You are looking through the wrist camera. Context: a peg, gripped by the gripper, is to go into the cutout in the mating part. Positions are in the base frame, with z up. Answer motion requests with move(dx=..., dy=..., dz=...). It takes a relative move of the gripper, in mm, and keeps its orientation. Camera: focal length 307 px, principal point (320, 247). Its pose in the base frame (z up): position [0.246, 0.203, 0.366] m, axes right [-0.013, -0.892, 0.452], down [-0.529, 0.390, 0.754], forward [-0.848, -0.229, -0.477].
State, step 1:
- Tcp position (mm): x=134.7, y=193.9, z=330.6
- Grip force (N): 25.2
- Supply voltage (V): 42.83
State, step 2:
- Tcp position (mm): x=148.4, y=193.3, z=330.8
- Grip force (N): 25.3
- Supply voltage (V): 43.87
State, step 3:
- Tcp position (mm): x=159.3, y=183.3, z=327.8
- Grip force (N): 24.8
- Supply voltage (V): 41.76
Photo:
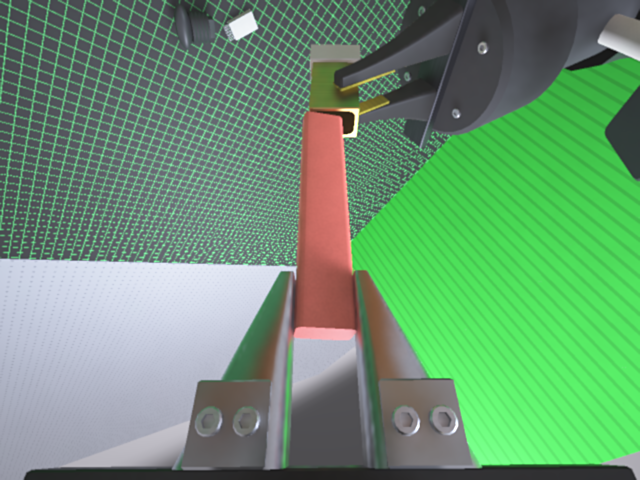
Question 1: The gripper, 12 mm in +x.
move(dx=12.0, dy=0.0, dz=0.0)
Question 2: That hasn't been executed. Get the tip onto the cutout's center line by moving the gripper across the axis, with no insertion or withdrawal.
move(dx=-0.8, dy=-4.8, dz=2.6)
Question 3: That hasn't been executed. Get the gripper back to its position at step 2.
move(dx=-10.9, dy=10.0, dz=3.0)
